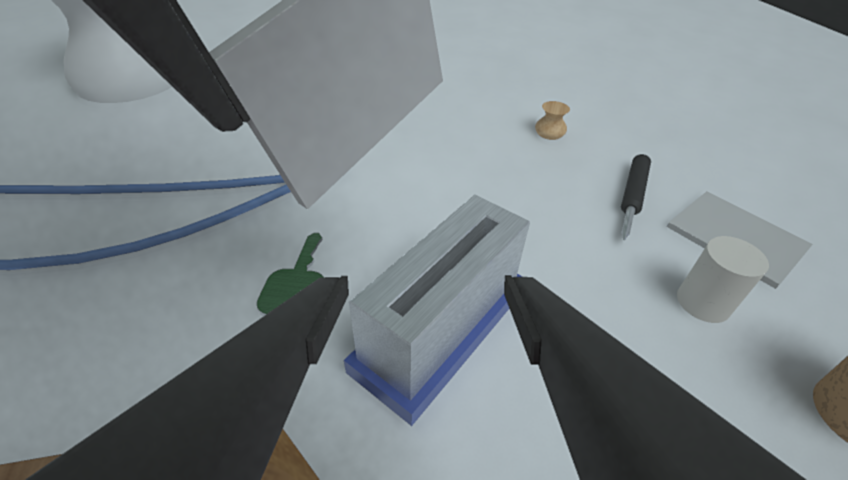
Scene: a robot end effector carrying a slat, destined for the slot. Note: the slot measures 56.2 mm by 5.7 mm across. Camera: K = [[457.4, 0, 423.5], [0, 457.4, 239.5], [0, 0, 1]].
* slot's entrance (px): (448, 260)
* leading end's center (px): (376, 138)
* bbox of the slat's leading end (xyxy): [298, 78, 443, 210]
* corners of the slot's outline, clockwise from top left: (388, 306), (486, 215), (498, 222), (402, 315)
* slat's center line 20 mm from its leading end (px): (353, 74)
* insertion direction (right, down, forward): [-0.02, 0.72, 0.70]
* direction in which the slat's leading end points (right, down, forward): [0.17, 0.56, 0.81]
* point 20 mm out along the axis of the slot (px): (452, 216)
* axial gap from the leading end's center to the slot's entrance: 49 mm
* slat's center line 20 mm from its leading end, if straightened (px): (371, 64)
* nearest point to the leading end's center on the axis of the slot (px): (460, 135)
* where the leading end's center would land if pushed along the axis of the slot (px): (383, 264)
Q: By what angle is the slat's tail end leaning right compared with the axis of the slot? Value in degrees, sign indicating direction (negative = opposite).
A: -11
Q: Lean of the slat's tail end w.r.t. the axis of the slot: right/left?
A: left
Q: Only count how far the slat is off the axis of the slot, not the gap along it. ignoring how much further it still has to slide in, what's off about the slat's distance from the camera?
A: it's too close
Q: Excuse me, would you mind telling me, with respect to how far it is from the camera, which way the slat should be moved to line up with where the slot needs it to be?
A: Farther from the camera
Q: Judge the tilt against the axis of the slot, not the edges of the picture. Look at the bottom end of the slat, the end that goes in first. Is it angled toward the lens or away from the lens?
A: away
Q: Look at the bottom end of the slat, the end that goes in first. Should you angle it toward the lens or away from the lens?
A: toward
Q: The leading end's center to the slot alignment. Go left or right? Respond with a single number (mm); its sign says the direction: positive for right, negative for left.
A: 23
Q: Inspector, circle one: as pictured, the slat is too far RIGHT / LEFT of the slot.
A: Left
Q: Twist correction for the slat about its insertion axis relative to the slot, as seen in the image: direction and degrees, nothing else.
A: counterclockwise 2°
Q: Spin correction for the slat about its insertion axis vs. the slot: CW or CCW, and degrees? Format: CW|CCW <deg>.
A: CCW 2
